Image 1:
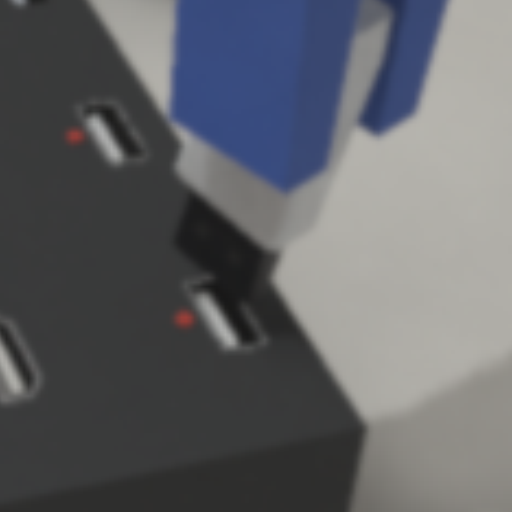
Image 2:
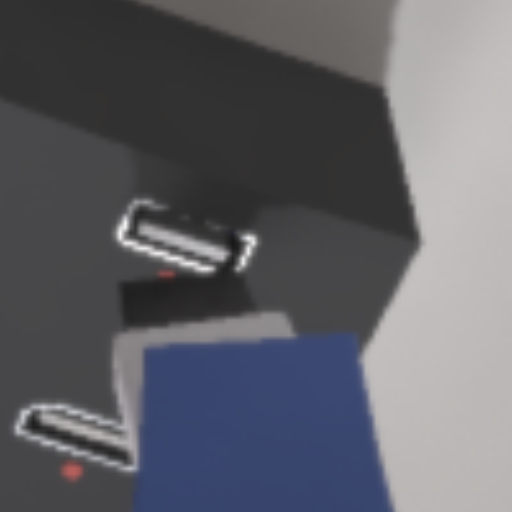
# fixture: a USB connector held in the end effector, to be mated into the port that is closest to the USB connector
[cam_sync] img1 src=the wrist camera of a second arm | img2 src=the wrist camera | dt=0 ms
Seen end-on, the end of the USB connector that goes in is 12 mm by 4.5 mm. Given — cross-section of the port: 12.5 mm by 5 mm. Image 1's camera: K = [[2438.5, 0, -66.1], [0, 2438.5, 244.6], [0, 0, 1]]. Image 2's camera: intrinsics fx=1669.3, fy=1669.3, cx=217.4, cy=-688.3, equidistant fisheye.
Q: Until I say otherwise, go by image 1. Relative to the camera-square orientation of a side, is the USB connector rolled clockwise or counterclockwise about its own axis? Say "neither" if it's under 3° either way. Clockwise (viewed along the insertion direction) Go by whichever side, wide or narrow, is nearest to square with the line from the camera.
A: clockwise
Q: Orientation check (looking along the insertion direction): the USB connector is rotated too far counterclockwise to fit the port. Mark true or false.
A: True
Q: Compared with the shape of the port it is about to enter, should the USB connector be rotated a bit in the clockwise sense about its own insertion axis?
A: Yes
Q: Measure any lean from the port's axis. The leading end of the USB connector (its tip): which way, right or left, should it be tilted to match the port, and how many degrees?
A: Right, 8°
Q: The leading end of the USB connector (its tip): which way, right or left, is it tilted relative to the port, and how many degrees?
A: Left, 8°
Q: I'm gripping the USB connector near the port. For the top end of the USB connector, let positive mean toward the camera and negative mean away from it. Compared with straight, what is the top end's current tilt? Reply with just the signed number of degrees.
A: 6
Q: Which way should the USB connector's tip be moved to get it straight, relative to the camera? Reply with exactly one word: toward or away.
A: toward
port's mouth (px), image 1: [225, 313]
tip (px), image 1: [219, 268]
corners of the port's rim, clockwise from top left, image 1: [186, 284], [223, 277], [264, 342], [226, 350]
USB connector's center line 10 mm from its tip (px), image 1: [240, 211]
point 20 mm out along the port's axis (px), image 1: [244, 183]
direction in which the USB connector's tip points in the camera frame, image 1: [-0.16, 0.67, 0.73]
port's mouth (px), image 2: [185, 239]
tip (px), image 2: [180, 292]
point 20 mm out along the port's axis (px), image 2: [182, 342]
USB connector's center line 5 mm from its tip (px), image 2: [188, 317]
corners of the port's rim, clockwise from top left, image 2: [137, 200], [252, 239], [233, 276], [119, 238]
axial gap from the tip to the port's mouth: 8 mm
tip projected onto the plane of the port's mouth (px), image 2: [182, 254]
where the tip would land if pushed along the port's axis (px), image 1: [212, 317]
